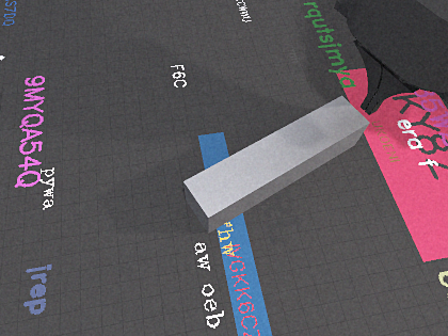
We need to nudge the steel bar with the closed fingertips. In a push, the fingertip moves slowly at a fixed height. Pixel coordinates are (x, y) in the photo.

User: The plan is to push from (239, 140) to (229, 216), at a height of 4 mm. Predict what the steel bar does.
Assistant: It slides, and turns counterclockwise by about 25° (seen from above).
